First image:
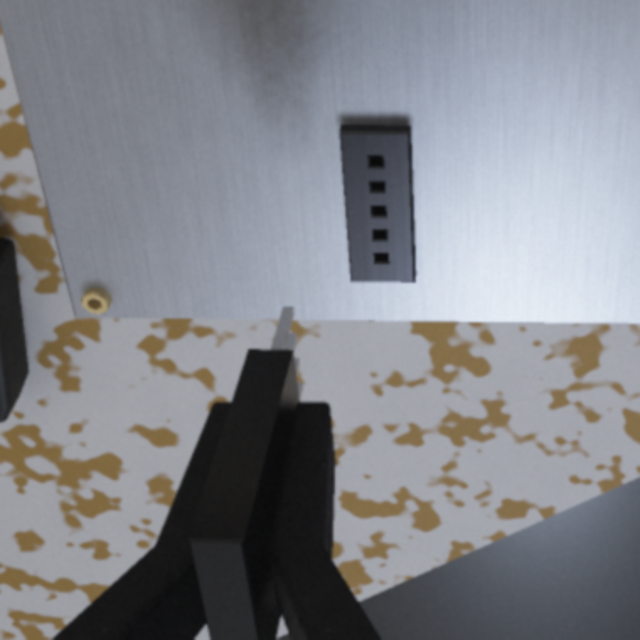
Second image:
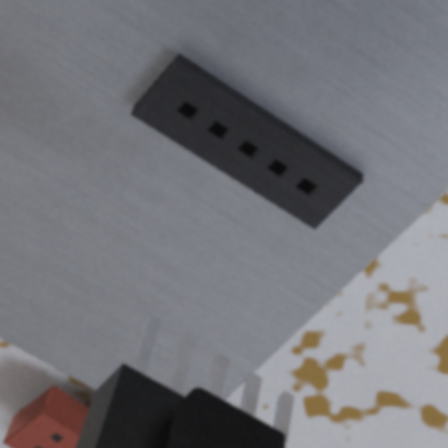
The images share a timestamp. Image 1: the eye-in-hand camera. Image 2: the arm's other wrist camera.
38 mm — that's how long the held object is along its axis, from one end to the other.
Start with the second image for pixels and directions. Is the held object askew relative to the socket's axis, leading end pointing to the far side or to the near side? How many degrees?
1° to the near side
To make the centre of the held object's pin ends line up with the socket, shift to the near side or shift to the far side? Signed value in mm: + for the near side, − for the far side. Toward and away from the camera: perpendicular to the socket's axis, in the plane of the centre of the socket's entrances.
+13
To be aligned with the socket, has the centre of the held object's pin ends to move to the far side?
no
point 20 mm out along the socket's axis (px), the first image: (365, 296)
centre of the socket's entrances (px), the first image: (378, 211)
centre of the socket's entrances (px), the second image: (248, 150)
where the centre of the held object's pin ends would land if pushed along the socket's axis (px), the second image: (251, 223)
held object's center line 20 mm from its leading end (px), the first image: (264, 479)
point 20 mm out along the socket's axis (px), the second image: (223, 249)
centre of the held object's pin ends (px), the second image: (221, 359)
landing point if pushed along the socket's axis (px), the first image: (320, 248)
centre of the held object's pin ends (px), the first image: (294, 361)
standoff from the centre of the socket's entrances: 25 mm
